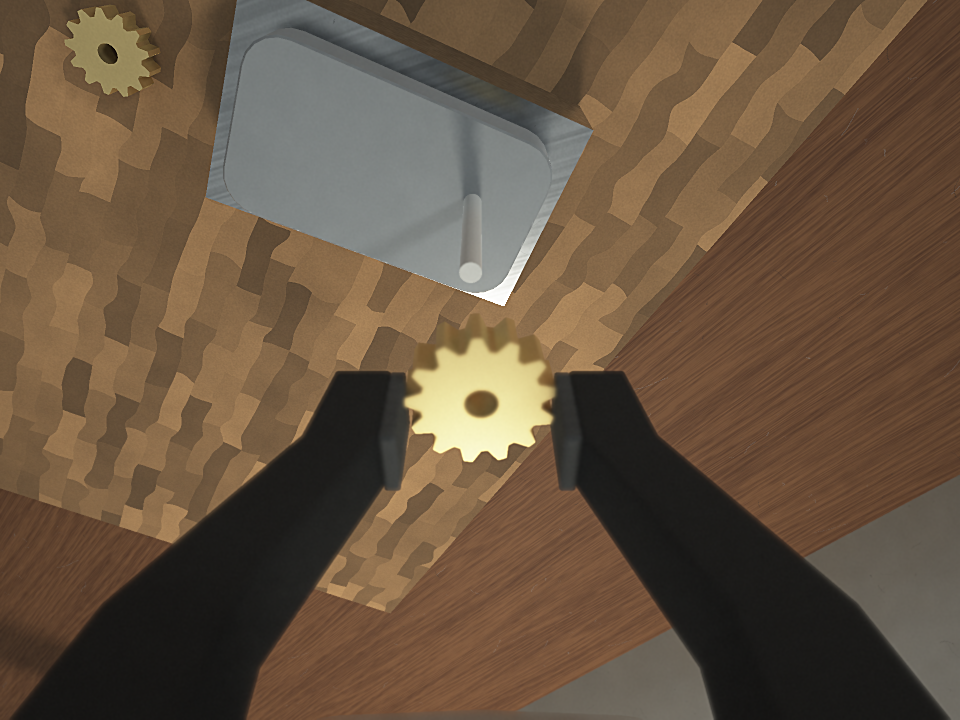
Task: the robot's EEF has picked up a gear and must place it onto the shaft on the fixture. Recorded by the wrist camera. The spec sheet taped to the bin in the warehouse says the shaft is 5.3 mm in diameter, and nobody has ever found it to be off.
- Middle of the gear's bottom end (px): [479, 376]
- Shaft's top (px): [470, 272]
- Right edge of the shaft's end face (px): [481, 273]
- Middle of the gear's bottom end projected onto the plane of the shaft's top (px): [479, 268]
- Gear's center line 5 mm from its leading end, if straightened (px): [479, 393]
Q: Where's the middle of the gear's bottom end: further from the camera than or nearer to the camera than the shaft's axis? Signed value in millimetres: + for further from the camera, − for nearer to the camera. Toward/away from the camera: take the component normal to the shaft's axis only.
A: -1.1
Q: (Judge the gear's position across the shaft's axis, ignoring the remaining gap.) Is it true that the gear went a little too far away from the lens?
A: No
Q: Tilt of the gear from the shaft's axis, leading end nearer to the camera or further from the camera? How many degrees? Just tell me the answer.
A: Further, 3°
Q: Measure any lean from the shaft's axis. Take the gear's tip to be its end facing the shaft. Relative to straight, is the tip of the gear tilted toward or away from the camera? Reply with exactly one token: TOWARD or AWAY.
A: AWAY
